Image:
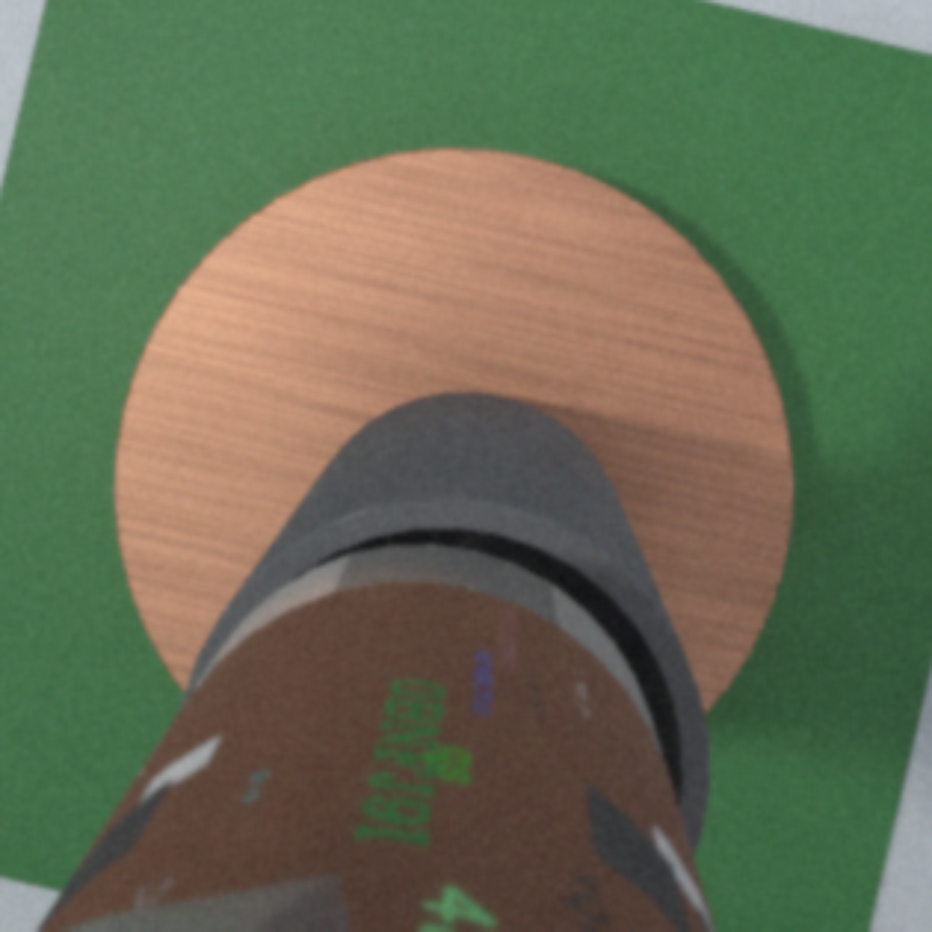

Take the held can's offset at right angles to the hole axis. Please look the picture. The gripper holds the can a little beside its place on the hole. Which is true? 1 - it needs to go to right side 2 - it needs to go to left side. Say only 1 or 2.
1

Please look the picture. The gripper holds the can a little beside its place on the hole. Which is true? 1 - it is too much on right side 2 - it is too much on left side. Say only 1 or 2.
2

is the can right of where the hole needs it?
no

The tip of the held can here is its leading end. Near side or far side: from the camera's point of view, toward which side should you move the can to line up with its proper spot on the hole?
Near side

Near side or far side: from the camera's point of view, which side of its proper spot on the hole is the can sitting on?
Far side
